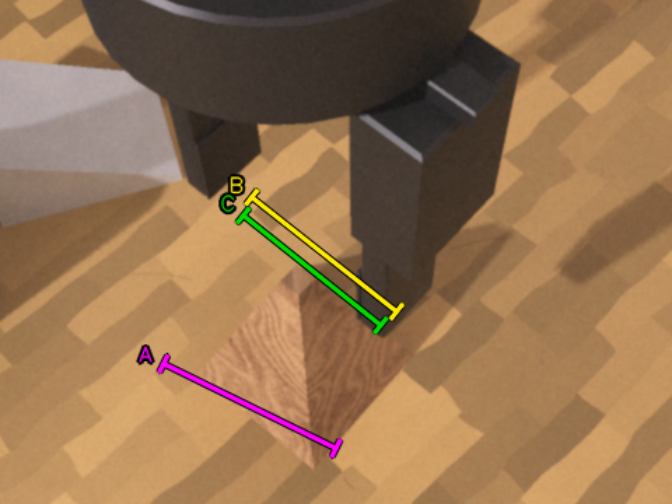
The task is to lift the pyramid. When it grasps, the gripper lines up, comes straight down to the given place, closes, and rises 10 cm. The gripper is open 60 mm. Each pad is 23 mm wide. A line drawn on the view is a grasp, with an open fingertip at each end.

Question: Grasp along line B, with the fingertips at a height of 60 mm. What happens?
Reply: It's held firmly, and lifts cleanly.
